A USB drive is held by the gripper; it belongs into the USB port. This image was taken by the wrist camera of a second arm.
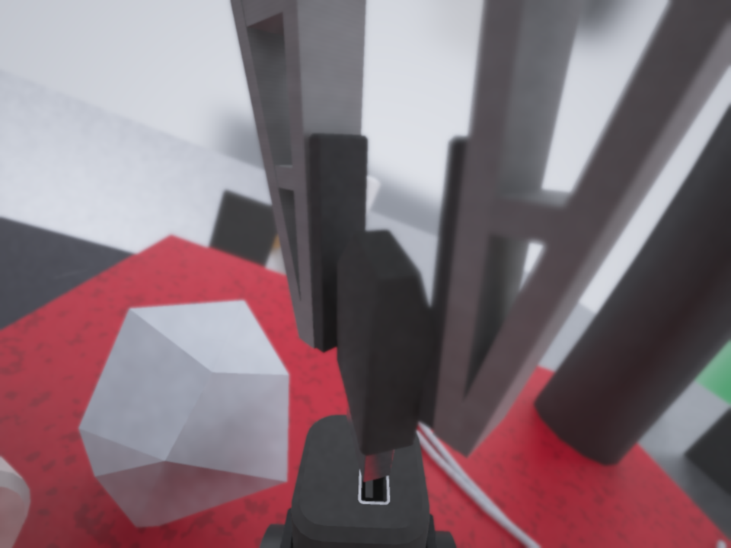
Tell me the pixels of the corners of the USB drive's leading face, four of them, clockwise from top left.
(345, 415), (369, 410), (390, 476), (362, 483)

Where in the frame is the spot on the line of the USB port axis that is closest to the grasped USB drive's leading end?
(376, 420)

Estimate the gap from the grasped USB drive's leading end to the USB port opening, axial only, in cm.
1.3 cm

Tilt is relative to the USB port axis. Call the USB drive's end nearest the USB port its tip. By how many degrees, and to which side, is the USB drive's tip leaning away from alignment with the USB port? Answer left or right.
2 degrees, left

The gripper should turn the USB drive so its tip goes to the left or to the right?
So the tip goes to the right.

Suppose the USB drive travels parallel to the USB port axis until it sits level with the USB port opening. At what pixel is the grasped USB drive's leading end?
(364, 496)

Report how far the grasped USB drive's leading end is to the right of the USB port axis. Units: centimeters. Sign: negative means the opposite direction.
-0.2

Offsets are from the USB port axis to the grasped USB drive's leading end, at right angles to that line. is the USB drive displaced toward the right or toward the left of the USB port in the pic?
toward the left

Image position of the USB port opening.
(373, 471)

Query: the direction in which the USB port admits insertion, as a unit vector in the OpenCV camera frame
[-0.03, 0.93, 0.36]

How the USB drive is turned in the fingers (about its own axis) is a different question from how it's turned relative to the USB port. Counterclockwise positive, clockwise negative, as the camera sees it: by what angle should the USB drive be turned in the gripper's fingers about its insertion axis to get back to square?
29°

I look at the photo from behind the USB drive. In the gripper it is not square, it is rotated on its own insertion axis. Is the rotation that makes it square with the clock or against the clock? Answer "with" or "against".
against

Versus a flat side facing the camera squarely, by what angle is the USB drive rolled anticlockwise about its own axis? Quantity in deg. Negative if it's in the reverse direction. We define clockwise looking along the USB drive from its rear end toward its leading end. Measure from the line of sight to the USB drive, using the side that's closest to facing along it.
20

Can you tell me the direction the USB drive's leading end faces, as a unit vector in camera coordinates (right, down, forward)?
[-0.05, 0.84, 0.54]

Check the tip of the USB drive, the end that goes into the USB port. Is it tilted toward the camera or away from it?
Away from it

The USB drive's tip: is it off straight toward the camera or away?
Away, by 11°.

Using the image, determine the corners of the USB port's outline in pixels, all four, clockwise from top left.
(362, 444), (385, 445), (387, 502), (360, 501)

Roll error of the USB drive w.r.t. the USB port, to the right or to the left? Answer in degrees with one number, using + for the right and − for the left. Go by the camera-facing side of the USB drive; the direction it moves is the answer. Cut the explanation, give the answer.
17

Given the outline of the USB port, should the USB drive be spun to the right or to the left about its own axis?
Left

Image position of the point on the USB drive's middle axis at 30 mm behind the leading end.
(380, 301)

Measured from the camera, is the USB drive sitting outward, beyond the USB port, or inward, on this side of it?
Inward

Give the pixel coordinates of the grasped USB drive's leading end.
(366, 443)
